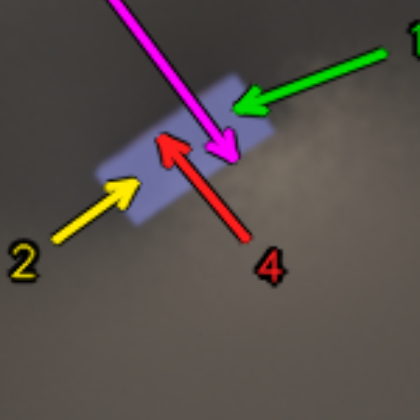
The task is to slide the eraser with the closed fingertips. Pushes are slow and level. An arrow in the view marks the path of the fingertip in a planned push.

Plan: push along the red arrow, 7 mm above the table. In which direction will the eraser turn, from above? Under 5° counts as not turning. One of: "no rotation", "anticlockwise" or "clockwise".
clockwise
